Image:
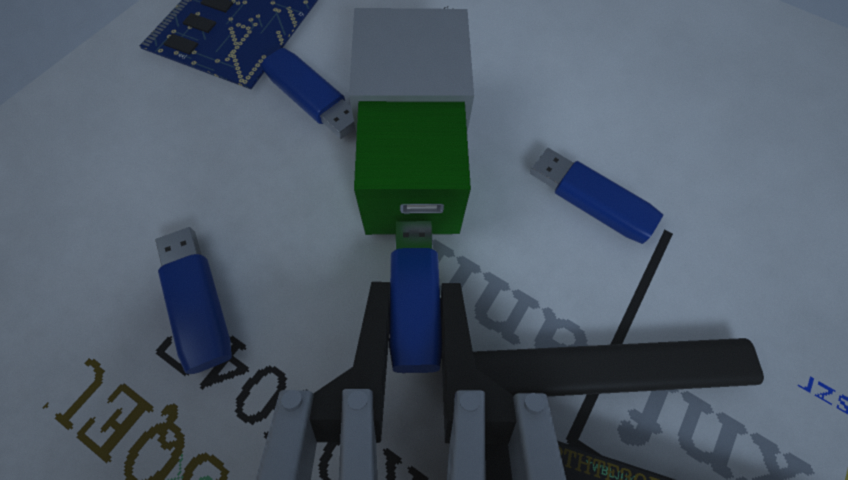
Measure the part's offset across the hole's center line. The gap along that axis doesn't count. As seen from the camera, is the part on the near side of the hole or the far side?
far
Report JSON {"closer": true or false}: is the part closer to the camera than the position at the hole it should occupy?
{"closer": false}
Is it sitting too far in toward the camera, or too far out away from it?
Too far out away from it
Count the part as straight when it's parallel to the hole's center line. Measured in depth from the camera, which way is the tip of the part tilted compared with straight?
Away from the camera
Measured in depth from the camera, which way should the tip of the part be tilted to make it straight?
Toward the camera
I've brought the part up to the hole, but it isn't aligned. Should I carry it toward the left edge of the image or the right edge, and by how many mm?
The right edge, 2.8 mm
